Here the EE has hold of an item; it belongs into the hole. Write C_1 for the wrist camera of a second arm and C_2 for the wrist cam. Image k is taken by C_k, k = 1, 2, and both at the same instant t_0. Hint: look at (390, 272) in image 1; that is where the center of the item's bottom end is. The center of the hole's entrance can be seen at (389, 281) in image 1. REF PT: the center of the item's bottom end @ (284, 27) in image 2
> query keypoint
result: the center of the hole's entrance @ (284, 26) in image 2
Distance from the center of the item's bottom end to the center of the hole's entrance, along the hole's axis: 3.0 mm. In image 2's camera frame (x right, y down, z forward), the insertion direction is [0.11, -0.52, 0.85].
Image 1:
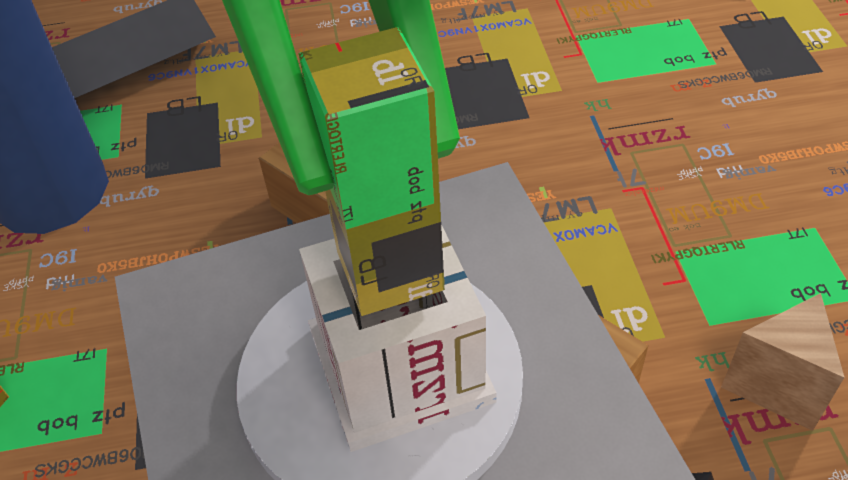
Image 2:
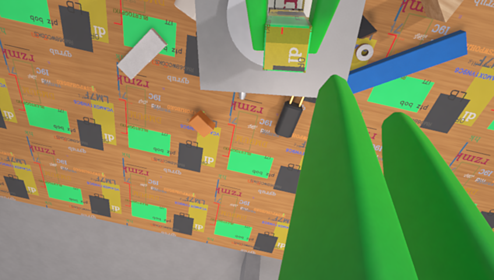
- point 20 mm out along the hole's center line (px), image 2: (284, 32)
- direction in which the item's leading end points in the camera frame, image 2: [0.11, -0.52, 0.85]
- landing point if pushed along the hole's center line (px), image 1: (391, 280)
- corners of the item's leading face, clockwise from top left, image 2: (271, 10), (301, 11), (297, 43), (269, 41)
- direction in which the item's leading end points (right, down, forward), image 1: [0.05, 0.64, 0.77]
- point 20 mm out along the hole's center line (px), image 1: (381, 222)
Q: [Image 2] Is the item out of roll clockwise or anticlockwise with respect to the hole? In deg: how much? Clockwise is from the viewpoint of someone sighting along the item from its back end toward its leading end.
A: 0°
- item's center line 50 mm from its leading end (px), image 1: (368, 99)
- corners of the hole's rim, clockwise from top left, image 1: (333, 261), (417, 235), (447, 302), (358, 330)
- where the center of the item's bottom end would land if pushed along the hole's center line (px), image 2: (284, 26)
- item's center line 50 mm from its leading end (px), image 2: (286, 46)
